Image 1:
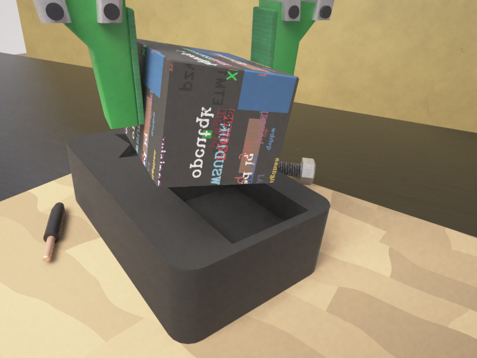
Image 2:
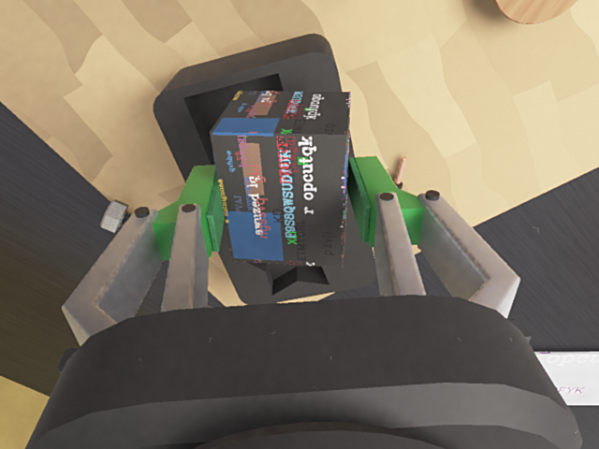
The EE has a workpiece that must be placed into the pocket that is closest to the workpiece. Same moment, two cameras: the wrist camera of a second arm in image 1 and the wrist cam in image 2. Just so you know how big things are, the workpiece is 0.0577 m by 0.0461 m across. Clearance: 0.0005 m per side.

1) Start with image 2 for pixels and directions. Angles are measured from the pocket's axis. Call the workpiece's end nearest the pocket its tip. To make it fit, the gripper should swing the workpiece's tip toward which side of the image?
Left

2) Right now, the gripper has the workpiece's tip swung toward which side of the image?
Right

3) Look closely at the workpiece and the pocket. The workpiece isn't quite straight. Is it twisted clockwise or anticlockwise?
clockwise

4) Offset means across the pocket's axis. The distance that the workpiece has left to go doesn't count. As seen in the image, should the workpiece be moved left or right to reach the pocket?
Left

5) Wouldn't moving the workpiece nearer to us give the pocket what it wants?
No

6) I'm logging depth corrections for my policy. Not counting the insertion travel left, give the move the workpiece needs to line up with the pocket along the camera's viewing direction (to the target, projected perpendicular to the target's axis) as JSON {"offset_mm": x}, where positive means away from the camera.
{"offset_mm": 9.6}

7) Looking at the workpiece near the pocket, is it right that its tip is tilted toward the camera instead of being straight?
Yes

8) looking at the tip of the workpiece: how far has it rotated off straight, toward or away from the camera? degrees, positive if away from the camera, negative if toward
-2.9°

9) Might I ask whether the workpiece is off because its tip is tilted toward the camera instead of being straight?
Yes
